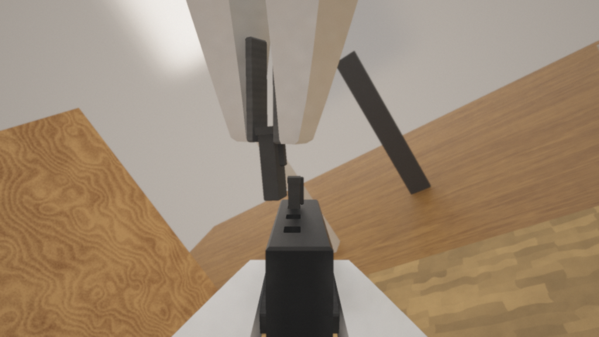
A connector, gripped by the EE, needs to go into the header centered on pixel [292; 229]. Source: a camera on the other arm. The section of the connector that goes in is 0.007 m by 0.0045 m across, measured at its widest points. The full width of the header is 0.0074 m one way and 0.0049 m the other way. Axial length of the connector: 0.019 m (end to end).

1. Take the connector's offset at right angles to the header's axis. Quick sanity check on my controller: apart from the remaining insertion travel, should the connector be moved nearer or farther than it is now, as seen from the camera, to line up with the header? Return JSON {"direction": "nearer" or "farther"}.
{"direction": "farther"}

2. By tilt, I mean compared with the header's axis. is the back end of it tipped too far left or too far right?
left

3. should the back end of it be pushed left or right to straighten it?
right

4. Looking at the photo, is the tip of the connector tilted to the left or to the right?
To the right.

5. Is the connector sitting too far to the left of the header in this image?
Yes
